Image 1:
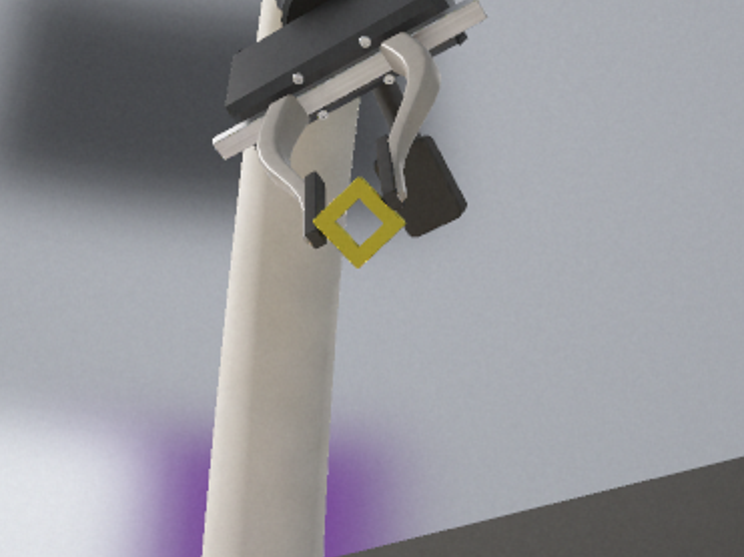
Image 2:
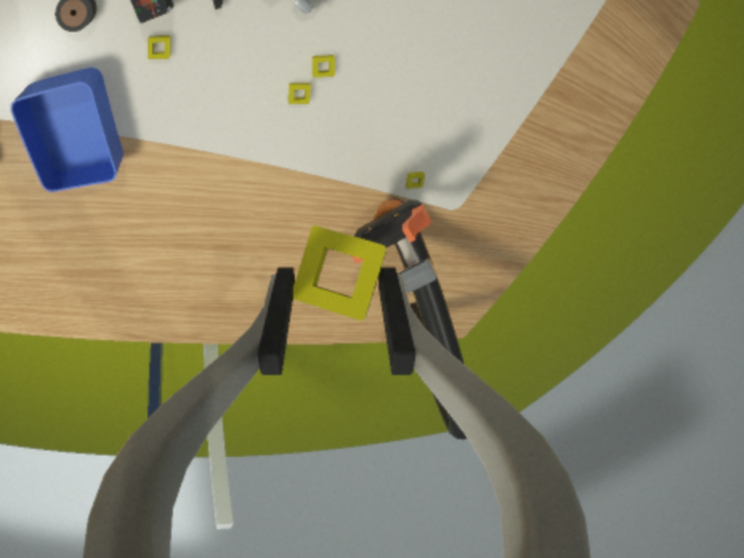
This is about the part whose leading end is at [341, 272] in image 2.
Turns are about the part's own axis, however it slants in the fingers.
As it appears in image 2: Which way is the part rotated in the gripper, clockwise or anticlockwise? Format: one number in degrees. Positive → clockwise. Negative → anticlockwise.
17
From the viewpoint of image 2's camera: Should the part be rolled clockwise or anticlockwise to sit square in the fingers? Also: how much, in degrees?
17 degrees anticlockwise
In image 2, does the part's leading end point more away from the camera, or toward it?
Away
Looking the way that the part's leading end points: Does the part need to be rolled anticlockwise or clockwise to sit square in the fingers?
Anticlockwise
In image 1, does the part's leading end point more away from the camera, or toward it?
Toward
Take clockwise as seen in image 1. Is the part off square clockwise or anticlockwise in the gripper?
Anticlockwise
